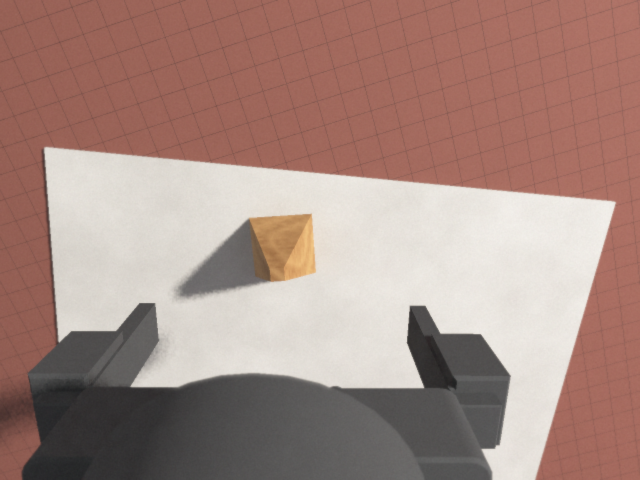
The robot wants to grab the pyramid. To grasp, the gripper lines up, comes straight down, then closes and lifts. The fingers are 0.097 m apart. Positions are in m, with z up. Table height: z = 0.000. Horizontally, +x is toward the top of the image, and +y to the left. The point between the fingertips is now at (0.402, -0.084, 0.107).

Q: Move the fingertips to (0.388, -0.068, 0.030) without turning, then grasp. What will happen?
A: It's held firmly, and lifts cleanly.

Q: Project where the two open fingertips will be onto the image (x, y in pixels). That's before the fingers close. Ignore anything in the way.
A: (175, 279) and (350, 280)

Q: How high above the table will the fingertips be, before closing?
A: 0.030 m
